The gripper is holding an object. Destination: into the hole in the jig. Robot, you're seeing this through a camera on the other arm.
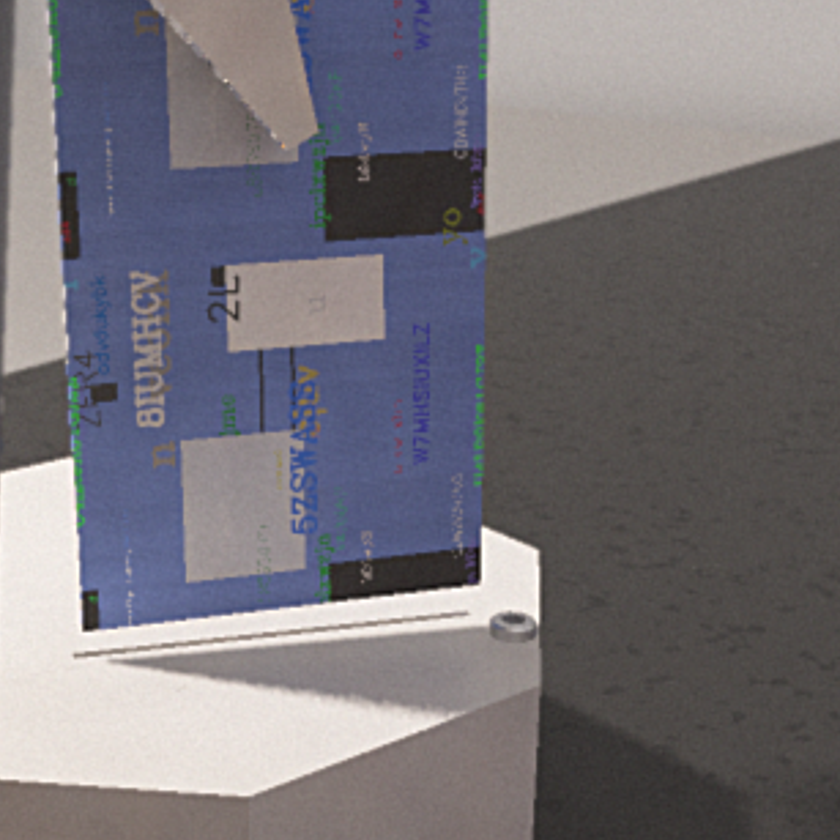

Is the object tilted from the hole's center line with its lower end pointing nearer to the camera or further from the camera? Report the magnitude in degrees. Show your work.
If it were straight, the object would be seen about 66° from end-on
It's seen about 66° from end-on
Its upper end leans 66 - 66 = 0°
=> 0°

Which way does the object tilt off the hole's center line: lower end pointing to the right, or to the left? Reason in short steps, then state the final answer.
Lower end at (286, 607)
50 mm back along its center line: (279, 236)
If it were straight, that would be at (290, 236)
The difference has a component of 11.0 px to the left
At about 8.05 px/mm, that's 11.0 / 8.05 = 1.4 mm
Its upper end leans asin(1.4 / 50) = 2° that way, so its lower end points to the right
=> right

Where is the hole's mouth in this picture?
(278, 633)

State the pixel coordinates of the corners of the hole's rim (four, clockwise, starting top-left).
(77, 652), (463, 611), (468, 616), (79, 658)

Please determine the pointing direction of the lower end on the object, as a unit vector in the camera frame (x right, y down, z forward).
[0.01, 0.96, 0.28]

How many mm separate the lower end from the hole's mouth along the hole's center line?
4.3 mm

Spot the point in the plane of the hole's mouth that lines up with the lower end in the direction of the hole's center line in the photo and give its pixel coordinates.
(286, 637)
